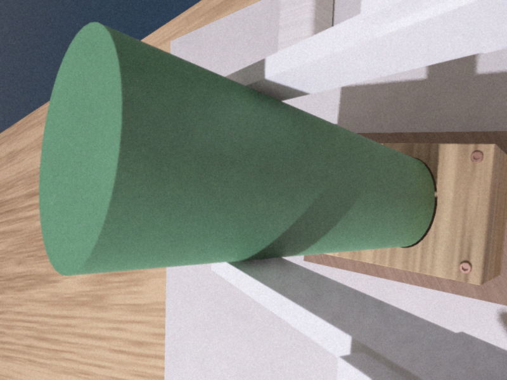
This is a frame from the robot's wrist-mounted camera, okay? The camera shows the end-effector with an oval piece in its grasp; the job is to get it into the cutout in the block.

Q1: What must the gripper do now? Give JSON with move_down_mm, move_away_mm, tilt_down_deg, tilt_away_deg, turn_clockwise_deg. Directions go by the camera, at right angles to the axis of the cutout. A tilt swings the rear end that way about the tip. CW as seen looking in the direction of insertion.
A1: {"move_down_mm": 0.1, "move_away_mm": 0.0, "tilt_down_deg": 0, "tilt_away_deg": 0, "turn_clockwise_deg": 0}
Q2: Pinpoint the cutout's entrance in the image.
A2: (406, 202)
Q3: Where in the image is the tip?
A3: (405, 202)
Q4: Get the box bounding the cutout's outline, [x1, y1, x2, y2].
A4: [379, 157, 437, 248]
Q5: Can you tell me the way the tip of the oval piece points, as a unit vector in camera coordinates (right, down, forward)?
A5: [0.63, 0.08, 0.77]
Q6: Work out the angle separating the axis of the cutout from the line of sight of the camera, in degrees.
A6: 19
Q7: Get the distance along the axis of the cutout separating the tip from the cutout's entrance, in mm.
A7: 1.5
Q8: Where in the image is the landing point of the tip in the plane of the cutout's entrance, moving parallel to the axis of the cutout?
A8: (406, 202)
